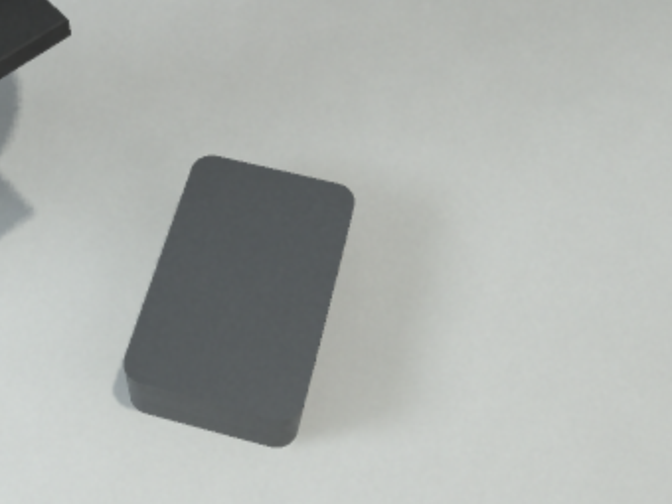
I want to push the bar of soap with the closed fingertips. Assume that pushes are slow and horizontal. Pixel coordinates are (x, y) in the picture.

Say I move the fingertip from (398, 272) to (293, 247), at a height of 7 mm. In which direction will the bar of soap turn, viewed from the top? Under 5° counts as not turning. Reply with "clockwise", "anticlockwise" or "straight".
anticlockwise
